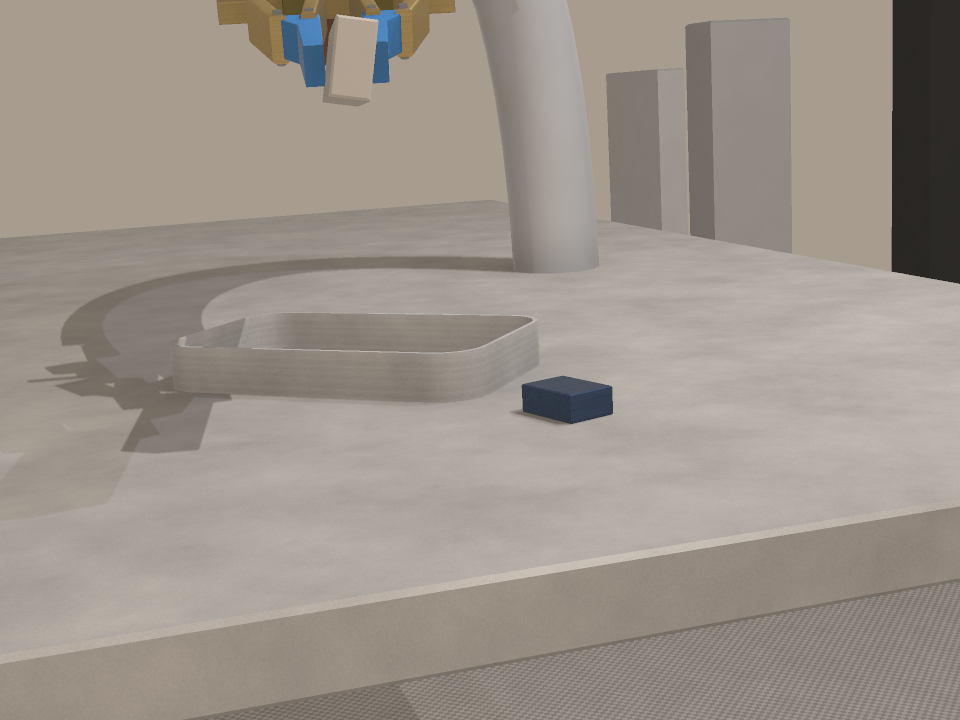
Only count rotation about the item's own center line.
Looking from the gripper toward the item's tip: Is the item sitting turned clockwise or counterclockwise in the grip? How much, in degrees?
10 degrees counterclockwise
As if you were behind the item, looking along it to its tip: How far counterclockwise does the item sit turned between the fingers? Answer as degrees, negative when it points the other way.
10
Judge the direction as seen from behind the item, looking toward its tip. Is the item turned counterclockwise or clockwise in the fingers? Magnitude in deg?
10 degrees counterclockwise
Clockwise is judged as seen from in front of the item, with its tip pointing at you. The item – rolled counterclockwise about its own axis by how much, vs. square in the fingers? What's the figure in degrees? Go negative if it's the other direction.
-10
